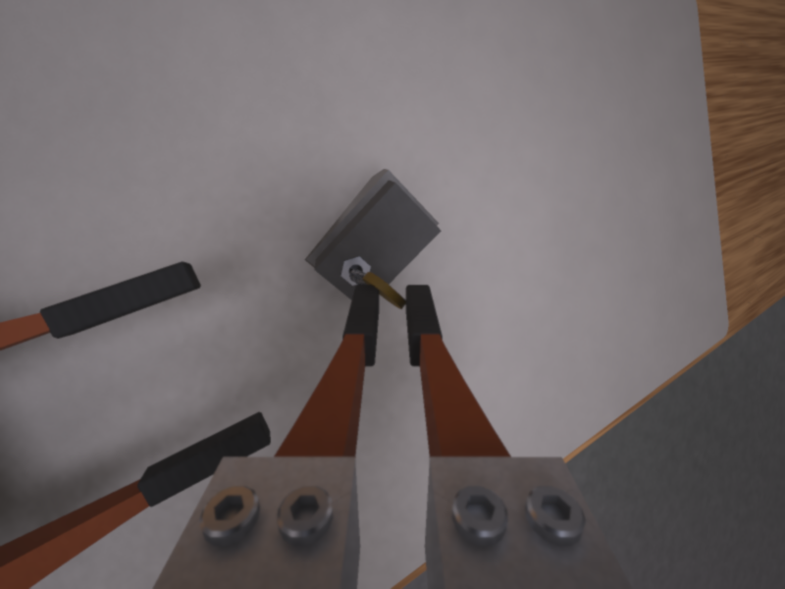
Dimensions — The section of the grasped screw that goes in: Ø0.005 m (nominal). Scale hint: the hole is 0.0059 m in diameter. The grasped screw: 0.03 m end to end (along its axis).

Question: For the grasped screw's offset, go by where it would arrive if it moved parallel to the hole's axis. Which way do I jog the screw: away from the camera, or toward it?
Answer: away
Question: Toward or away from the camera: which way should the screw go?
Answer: Away from the camera
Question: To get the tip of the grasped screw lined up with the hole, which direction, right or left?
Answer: right
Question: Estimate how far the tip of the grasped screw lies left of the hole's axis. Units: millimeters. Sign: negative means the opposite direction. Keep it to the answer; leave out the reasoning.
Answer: 0.7
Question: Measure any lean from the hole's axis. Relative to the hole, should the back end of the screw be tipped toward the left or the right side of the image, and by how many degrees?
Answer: Toward the left side, 21 degrees
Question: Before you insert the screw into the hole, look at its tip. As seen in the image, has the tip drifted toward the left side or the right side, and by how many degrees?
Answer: The left side, 21 degrees
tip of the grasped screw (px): (355, 275)
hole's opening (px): (355, 271)
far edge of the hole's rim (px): (357, 277)
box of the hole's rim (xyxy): [348, 264, 363, 278]
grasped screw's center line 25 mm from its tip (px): (387, 291)
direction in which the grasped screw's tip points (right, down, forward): [-0.50, -0.26, 0.83]
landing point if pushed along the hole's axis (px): (352, 266)
